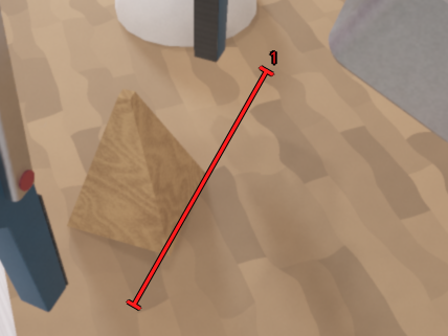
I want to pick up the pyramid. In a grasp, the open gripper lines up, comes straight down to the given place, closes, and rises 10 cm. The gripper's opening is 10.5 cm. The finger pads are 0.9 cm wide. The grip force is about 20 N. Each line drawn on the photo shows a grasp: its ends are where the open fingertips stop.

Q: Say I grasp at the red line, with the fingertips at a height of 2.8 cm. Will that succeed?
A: No
